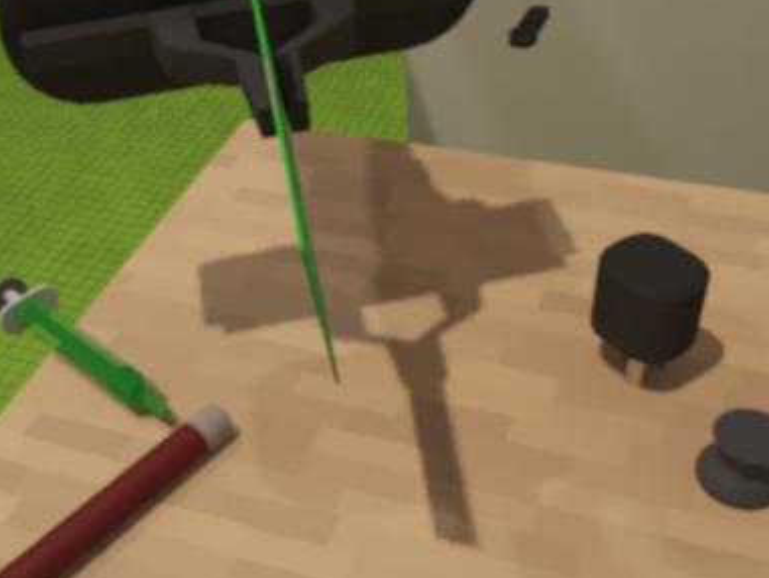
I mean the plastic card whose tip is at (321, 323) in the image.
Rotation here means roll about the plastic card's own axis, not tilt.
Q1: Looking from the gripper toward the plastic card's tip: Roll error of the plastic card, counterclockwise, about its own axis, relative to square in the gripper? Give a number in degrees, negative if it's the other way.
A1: -6
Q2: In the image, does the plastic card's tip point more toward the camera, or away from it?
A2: toward
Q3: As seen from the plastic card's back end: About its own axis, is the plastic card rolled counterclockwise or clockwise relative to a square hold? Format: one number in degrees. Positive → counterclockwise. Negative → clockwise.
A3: -6
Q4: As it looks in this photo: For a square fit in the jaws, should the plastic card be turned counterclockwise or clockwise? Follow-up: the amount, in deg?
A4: 6° clockwise
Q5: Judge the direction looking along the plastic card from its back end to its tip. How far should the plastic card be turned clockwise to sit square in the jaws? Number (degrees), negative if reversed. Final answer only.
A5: -6
